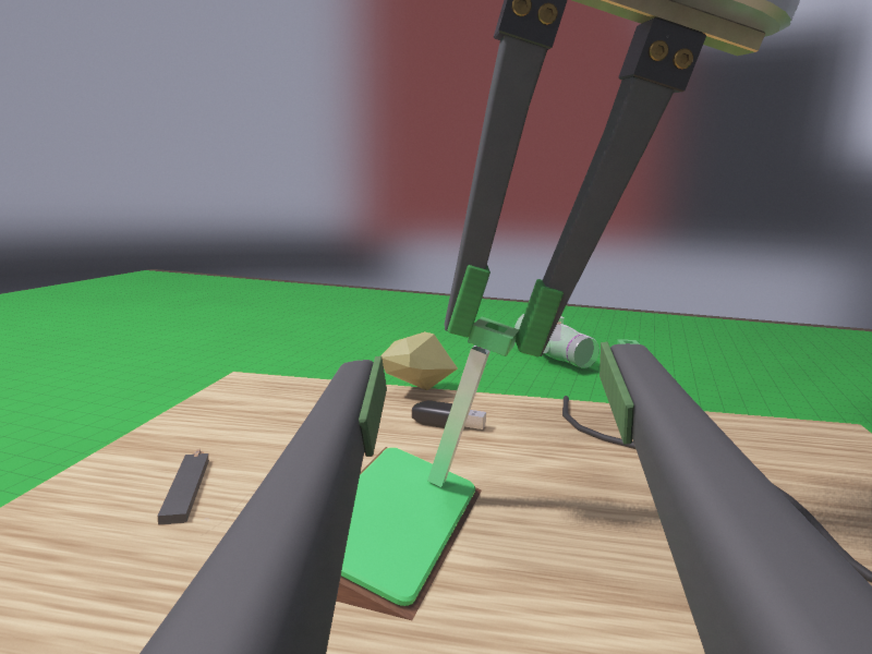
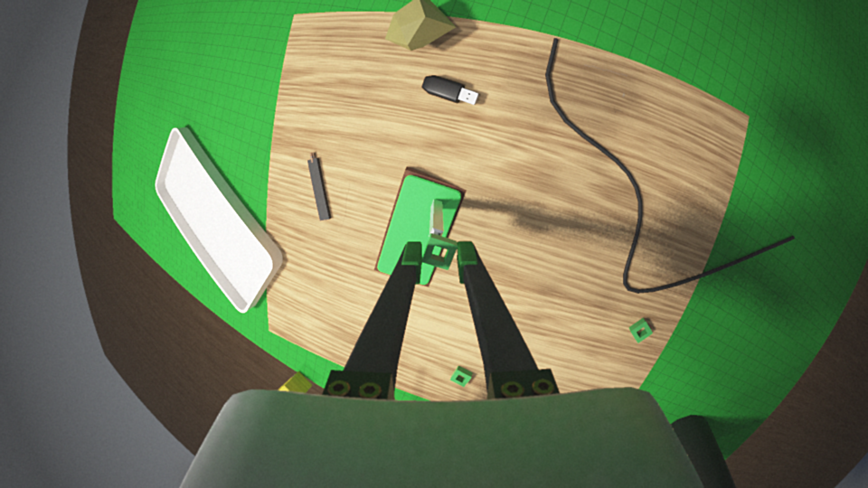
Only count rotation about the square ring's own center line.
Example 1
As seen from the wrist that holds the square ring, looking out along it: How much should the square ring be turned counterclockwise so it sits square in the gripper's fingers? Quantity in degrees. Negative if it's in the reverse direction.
19
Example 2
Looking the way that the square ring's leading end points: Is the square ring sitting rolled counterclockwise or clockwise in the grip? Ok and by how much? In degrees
19° clockwise
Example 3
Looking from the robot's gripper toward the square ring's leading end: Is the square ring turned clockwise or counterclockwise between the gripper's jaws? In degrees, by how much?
19° clockwise
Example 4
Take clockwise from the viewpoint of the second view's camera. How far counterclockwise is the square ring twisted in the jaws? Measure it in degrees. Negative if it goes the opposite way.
-19
